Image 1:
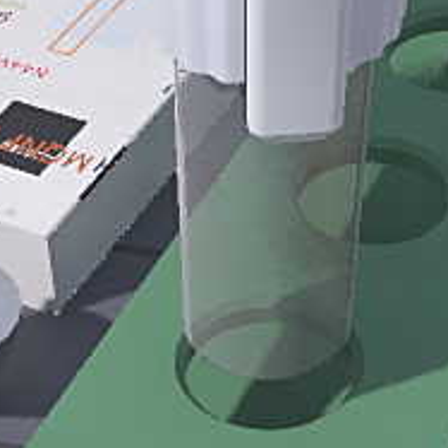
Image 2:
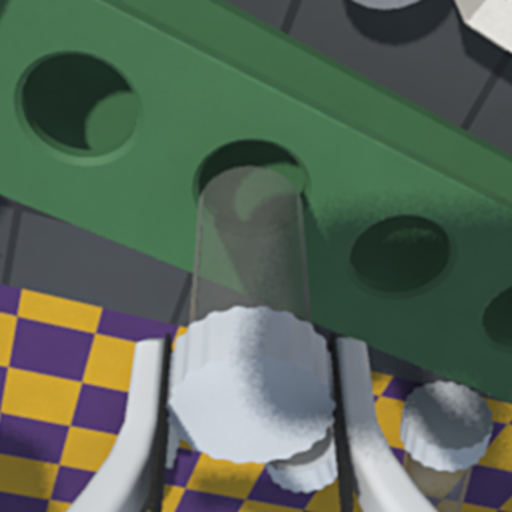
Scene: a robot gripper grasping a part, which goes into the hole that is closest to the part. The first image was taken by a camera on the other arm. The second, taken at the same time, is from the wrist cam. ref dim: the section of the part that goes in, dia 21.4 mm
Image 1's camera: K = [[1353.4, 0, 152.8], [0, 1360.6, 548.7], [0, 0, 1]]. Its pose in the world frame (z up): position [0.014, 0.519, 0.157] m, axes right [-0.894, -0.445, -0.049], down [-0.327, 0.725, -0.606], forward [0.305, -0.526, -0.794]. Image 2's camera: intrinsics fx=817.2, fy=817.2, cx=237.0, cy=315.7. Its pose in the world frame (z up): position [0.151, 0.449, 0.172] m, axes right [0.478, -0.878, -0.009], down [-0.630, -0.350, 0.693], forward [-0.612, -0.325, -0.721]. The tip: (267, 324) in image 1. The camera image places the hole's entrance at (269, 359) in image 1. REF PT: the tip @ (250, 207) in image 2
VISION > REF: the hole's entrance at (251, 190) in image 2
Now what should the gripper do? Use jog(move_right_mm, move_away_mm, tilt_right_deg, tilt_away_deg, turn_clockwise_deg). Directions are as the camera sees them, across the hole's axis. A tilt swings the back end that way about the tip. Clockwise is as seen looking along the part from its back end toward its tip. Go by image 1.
jog(0.4, 0.4, 0, 0, 0)

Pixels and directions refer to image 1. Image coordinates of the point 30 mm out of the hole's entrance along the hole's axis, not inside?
(274, 173)

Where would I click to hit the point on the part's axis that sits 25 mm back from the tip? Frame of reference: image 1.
(270, 163)

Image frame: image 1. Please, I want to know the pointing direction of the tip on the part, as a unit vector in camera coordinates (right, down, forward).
[0.05, 0.61, 0.79]

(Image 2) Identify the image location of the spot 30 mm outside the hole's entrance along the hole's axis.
(252, 284)

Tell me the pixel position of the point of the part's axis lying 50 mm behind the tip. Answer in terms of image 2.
(250, 391)

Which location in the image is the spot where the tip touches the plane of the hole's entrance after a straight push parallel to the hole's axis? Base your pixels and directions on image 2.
(250, 188)

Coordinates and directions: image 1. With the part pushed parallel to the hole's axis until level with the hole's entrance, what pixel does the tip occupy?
(266, 361)
